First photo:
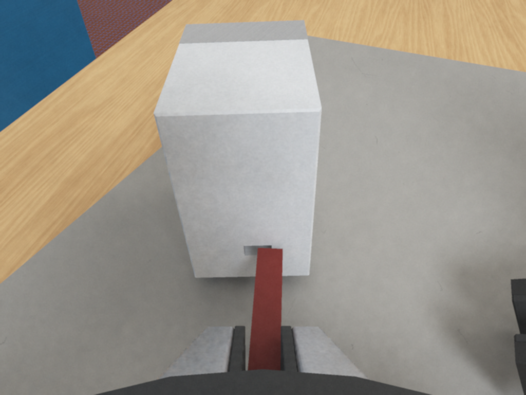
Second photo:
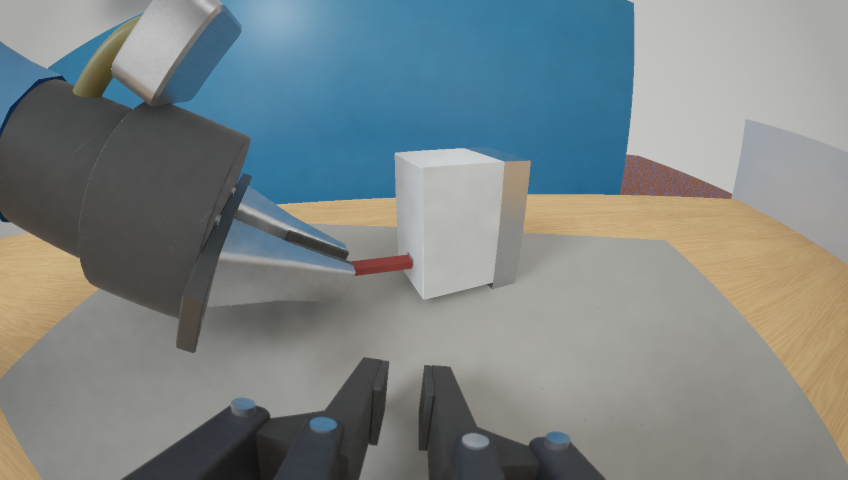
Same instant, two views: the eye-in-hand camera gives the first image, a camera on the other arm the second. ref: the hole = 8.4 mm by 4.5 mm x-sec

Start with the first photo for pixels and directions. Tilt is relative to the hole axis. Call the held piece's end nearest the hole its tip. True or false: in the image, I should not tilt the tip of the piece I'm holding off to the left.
False
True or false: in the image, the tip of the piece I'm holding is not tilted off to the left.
True
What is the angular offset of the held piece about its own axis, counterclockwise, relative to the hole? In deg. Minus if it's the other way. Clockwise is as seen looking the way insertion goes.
-2.0
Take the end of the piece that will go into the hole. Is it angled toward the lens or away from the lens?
Away from the lens
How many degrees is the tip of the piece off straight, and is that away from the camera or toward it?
2.0°, away from the camera
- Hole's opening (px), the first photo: (257, 250)
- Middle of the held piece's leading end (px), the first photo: (270, 252)
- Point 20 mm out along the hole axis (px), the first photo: (257, 309)
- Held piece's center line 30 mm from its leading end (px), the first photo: (265, 347)
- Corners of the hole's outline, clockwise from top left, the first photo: (243, 245), (271, 245), (272, 254), (244, 255)
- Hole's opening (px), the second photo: (410, 258)
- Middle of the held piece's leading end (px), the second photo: (410, 261)
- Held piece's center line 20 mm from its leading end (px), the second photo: (368, 266)
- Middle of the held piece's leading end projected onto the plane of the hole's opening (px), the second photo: (413, 260)
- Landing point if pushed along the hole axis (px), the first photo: (270, 248)
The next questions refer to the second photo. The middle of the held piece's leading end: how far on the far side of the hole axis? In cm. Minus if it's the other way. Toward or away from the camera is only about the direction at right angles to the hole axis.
-0.36
